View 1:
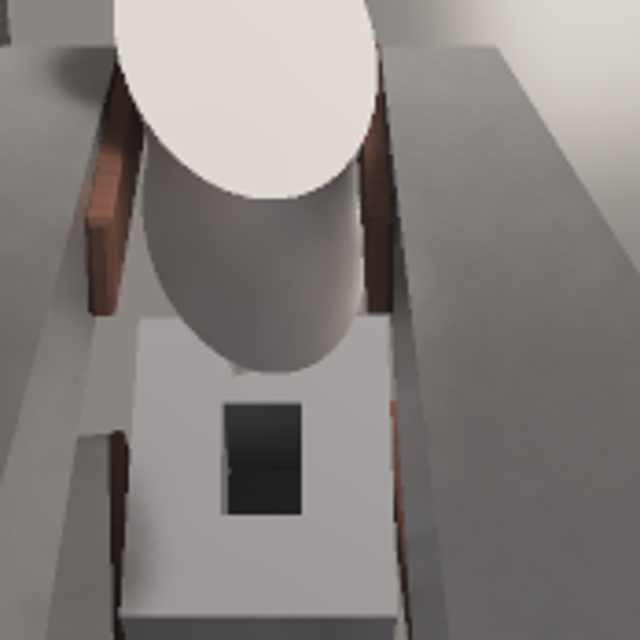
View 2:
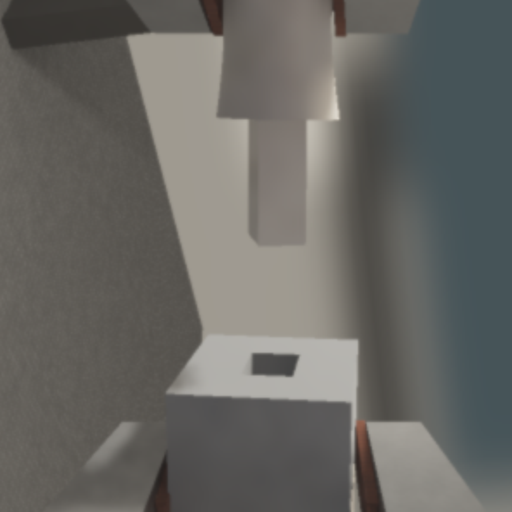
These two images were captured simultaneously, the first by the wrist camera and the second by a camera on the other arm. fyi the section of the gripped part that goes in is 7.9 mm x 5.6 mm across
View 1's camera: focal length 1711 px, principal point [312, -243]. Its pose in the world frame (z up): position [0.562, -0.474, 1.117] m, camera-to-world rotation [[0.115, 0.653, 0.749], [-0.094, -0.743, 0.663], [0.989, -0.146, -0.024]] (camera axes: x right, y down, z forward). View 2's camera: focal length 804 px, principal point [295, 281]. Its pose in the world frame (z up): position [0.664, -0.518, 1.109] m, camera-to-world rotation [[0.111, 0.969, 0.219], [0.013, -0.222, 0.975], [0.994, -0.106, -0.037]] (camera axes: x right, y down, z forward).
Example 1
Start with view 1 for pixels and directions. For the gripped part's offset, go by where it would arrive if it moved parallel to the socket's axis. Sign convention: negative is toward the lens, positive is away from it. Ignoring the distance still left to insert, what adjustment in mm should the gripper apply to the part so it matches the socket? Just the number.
-5.1
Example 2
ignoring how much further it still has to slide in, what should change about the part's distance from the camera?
make it closer
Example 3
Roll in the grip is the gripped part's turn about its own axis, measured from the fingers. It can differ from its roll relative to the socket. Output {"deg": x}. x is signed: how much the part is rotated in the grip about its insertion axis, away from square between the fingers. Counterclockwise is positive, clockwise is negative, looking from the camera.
{"deg": 17}
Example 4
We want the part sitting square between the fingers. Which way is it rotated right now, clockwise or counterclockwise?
Right now it's rotated counterclockwise, by 17°.
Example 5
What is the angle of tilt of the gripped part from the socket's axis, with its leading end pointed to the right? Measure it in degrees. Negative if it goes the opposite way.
0
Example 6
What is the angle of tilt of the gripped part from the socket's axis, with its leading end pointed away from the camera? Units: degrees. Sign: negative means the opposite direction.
0
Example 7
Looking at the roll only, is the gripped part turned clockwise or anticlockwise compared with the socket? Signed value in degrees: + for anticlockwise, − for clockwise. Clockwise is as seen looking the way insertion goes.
17
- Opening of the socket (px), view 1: [261, 458]
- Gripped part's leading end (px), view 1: [256, 315]
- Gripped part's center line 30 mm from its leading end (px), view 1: [246, 98]
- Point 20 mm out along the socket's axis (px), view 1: [255, 350]
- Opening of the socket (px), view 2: [271, 364]
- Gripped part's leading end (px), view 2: [276, 240]
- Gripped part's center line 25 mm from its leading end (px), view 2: [276, 24]
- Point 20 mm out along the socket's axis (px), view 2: [271, 195]
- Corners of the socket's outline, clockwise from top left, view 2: [251, 352], [300, 354], [293, 376], [240, 374]
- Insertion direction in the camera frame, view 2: [-0.01, 0.98, 0.22]
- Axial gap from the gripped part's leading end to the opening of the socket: 14.0 mm
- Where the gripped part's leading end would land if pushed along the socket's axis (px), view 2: [275, 350]
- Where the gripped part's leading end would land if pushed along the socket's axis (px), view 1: [260, 390]
